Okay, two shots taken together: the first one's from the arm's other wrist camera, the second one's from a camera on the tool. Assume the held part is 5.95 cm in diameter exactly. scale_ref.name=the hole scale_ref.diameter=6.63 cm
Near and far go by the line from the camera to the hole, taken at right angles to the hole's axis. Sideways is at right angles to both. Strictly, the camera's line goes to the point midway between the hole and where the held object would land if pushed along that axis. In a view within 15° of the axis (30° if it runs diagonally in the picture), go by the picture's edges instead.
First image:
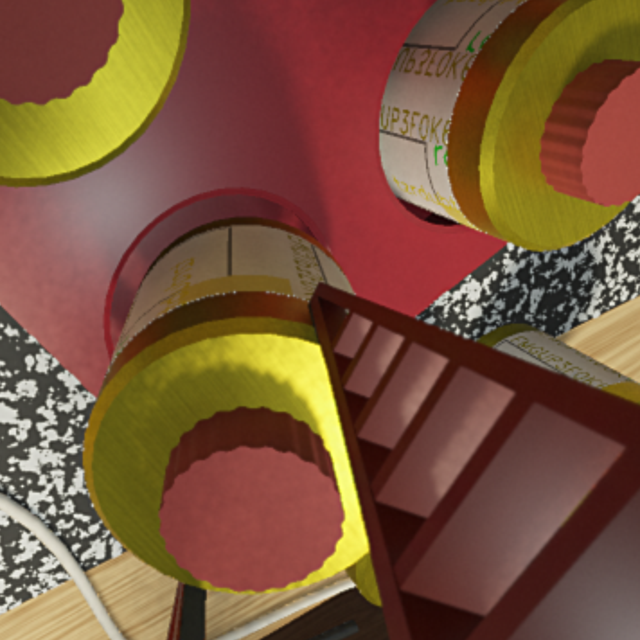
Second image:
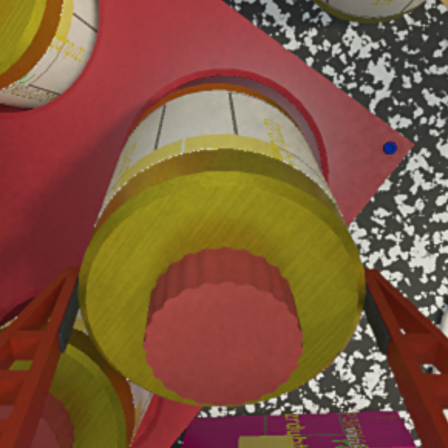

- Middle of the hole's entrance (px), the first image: x=226, y=314
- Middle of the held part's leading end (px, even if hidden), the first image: x=244, y=325
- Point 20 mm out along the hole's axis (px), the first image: x=255, y=344
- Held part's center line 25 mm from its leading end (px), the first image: x=245, y=367
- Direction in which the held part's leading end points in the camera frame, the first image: [0.01, -0.48, 0.88]
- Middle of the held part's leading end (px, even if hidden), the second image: x=215, y=176
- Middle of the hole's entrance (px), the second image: x=221, y=176
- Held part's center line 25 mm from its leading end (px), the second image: x=216, y=212
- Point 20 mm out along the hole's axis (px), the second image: x=216, y=179
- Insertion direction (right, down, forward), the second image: [0.11, -0.13, 0.99]
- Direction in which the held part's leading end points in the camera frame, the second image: [0.01, -0.48, 0.88]
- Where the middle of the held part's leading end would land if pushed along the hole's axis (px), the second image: x=217, y=175
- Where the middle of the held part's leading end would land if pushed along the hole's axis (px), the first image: x=229, y=311
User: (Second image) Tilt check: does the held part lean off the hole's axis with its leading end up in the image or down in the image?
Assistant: Up
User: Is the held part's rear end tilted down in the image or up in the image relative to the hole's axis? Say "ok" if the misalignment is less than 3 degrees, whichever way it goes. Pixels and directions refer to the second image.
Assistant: Down
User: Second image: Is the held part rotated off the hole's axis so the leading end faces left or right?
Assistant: Left
